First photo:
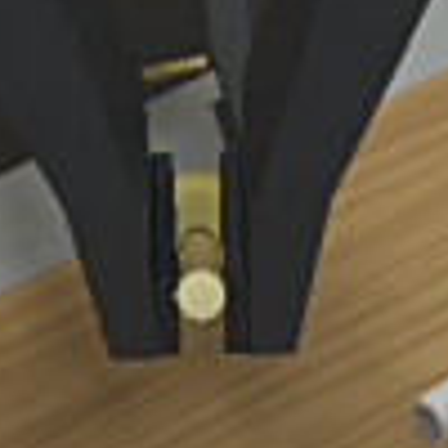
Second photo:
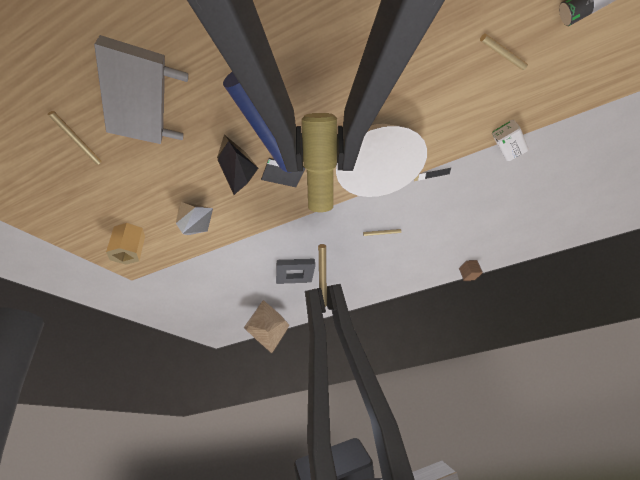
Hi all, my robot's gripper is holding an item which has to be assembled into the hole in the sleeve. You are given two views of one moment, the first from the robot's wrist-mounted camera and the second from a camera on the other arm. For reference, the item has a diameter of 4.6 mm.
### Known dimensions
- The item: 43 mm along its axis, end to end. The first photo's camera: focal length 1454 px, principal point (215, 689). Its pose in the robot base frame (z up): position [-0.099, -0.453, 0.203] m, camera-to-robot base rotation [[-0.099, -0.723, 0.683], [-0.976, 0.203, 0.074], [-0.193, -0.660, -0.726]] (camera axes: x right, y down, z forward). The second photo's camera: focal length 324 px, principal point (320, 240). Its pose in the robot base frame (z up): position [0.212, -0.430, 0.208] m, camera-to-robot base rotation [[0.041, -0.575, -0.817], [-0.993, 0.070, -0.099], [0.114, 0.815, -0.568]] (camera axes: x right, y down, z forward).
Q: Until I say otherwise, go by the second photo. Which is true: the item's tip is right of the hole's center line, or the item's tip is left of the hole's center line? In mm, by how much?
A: right, 0.5 mm
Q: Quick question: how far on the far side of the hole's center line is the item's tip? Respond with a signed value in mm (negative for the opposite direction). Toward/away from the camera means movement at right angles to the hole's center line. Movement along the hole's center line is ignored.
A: -1.5
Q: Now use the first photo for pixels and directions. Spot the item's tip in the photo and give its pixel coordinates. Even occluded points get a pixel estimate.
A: (199, 252)
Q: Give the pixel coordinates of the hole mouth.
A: (199, 247)
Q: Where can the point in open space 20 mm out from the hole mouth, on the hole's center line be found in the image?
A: (199, 263)
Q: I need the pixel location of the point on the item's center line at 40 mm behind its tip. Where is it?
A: (201, 291)
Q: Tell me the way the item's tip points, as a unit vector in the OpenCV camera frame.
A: [-0.01, -0.38, 0.93]
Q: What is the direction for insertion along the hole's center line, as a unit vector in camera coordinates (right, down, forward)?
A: [-0.01, -0.38, 0.93]
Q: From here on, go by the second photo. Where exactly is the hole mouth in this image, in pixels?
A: (320, 206)
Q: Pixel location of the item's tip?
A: (322, 246)
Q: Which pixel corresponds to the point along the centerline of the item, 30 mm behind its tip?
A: (322, 288)
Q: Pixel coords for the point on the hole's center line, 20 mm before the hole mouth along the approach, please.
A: (321, 240)
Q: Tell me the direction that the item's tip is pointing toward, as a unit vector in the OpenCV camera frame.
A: [-0.02, -0.86, -0.50]
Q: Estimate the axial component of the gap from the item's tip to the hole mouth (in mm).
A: 22.9 mm
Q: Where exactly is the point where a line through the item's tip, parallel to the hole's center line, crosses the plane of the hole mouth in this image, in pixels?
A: (321, 208)
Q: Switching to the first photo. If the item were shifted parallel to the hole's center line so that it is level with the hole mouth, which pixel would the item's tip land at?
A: (198, 235)
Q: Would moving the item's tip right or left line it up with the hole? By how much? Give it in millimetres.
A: right, 0.1 mm
